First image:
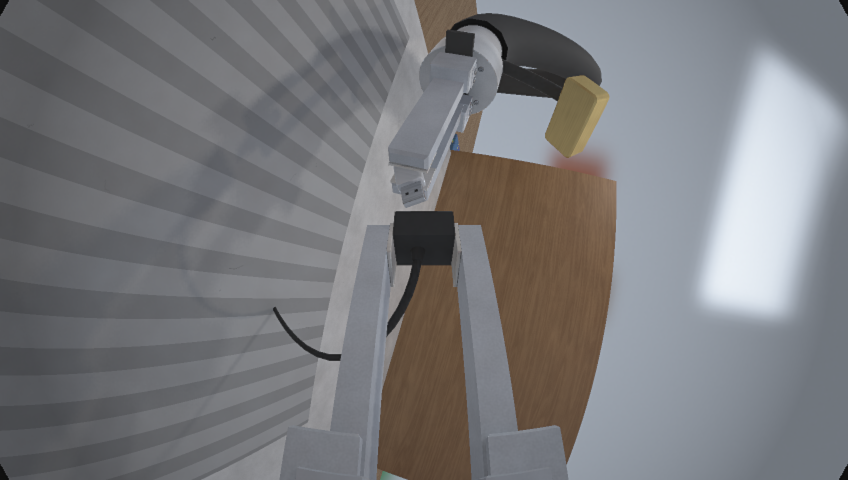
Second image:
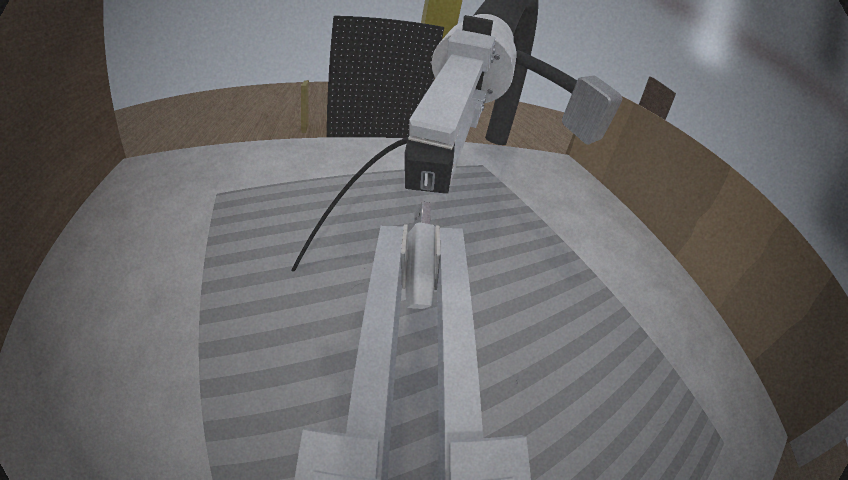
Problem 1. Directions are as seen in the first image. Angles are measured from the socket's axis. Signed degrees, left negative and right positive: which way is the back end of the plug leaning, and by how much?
-10°
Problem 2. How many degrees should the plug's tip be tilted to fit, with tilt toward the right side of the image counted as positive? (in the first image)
-10°
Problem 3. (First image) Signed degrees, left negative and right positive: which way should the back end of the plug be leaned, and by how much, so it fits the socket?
+10°
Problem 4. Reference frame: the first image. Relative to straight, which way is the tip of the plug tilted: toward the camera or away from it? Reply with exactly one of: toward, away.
away
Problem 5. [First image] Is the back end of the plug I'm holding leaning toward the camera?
Yes.
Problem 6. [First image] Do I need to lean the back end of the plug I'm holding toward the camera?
No.
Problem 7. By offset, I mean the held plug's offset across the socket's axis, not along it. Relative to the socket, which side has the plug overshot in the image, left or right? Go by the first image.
Left
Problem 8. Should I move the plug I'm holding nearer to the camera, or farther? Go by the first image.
I should move it nearer.
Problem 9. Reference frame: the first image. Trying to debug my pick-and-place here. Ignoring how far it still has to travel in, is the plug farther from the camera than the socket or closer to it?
Farther
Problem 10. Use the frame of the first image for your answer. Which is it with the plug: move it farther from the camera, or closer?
Move it closer to the camera, 1 mm.
